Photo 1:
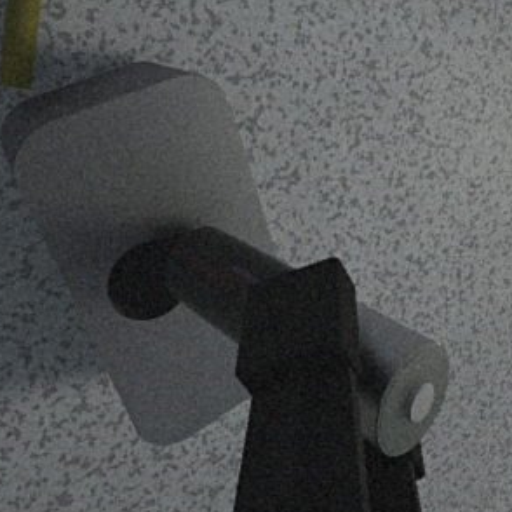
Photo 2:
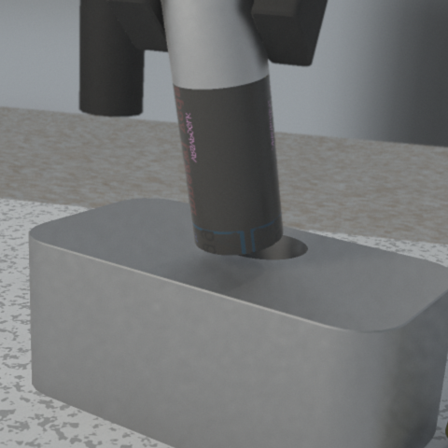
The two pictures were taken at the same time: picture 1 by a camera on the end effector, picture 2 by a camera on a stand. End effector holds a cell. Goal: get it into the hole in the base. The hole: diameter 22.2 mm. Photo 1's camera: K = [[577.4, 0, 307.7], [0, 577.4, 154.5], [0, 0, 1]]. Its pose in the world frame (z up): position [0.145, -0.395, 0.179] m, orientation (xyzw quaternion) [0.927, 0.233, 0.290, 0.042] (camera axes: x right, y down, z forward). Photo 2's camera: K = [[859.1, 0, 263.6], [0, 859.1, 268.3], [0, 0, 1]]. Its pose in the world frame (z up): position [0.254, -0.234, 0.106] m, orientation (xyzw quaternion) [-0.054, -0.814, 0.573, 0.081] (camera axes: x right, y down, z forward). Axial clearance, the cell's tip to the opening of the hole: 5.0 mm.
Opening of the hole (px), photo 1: (150, 280)
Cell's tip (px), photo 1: (200, 264)
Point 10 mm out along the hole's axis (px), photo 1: (162, 296)
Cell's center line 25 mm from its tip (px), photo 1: (259, 301)
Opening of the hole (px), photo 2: (263, 245)
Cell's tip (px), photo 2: (239, 237)
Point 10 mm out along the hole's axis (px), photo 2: (266, 206)
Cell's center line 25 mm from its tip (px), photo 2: (227, 134)
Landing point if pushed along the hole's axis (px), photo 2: (237, 257)
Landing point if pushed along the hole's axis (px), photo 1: (193, 257)
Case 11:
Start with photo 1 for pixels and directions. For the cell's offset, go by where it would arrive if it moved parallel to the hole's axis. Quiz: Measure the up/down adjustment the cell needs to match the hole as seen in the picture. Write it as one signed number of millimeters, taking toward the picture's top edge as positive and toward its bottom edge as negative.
-3.8 mm
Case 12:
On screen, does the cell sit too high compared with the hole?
Yes
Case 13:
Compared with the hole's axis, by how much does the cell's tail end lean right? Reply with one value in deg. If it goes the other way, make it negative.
11
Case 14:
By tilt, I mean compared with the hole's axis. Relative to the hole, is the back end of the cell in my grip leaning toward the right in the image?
Yes
